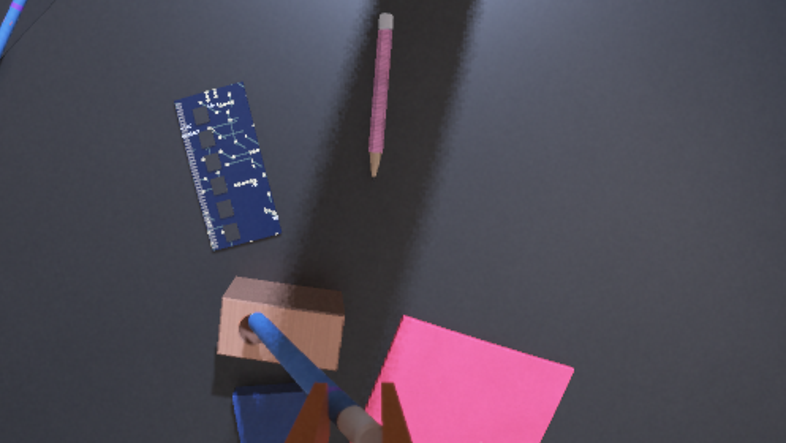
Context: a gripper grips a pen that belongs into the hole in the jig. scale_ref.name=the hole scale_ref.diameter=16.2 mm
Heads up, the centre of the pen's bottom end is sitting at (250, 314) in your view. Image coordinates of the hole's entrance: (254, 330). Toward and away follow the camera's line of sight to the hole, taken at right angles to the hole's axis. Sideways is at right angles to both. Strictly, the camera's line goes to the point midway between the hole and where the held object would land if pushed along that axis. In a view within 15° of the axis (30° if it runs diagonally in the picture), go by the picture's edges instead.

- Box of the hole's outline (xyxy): [238, 315, 269, 344]
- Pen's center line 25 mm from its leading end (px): (262, 327)
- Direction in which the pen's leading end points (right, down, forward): [-0.41, -0.03, 0.91]
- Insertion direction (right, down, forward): [-0.09, -0.06, 0.99]
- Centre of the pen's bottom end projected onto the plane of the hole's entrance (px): (253, 307)
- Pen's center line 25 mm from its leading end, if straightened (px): (244, 329)
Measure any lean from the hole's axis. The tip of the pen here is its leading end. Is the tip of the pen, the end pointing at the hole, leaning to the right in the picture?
No
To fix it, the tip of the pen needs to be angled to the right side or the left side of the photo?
It needs to be angled to the right side.
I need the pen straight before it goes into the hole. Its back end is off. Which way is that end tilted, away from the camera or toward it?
Toward the camera.
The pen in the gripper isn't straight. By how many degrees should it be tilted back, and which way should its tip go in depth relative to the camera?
9°, tip toward the camera
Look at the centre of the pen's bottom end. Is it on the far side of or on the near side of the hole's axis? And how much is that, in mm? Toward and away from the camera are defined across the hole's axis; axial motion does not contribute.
Near side, 11.0 mm
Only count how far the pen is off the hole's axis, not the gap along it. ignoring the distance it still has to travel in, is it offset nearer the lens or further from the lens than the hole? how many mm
nearer the lens, 11.0 mm
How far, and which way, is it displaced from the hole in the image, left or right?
4.4 mm left
